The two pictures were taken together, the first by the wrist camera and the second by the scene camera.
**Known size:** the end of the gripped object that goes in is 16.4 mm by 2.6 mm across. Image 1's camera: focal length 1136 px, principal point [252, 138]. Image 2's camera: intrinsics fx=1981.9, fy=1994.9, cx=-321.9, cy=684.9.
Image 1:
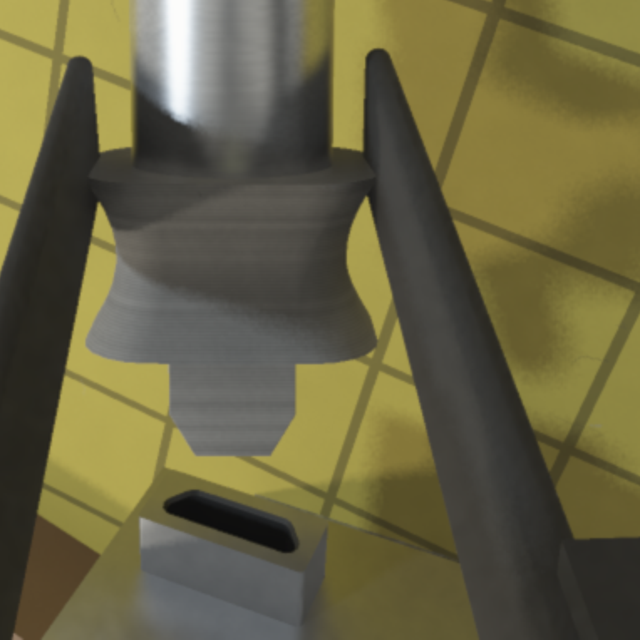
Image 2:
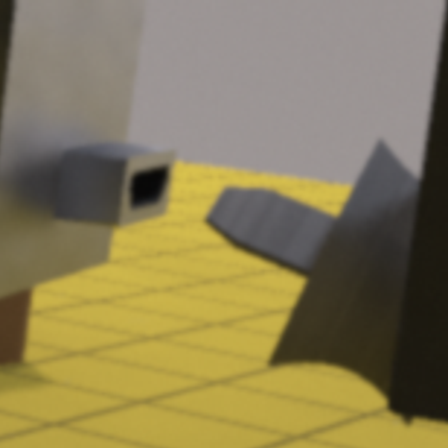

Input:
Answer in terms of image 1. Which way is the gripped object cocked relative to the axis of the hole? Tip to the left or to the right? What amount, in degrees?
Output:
1° right

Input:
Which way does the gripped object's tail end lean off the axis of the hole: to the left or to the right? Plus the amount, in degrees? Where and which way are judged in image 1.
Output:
1° left

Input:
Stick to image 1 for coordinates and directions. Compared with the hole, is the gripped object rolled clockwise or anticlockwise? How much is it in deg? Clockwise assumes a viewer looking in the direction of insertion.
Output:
22° anticlockwise

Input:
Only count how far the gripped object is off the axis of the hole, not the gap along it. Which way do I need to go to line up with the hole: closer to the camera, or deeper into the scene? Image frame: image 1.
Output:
Closer to the camera.

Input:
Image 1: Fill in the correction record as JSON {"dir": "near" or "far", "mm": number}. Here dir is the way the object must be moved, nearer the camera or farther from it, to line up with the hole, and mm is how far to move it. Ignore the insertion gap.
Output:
{"dir": "near", "mm": 1.7}

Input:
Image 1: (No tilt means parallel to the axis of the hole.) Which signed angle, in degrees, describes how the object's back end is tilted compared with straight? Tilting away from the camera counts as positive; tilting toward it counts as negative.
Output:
+18°

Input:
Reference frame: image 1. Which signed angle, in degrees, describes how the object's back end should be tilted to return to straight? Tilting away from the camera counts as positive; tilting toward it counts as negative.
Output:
-18°

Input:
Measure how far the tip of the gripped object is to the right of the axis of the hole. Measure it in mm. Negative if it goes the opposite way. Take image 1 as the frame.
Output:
-0.2
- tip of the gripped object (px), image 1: [232, 453]
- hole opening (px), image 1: [233, 518]
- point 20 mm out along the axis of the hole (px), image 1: [235, 401]
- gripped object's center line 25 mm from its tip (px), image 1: [232, 269]
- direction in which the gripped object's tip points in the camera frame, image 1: [0.00, 0.99, 0.16]
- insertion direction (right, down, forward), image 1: [-0.02, 0.89, 0.45]
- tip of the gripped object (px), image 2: [213, 205]
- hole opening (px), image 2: [148, 187]
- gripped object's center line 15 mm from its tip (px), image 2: [309, 245]
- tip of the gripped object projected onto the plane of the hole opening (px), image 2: [148, 197]
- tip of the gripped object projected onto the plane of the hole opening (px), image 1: [231, 509]
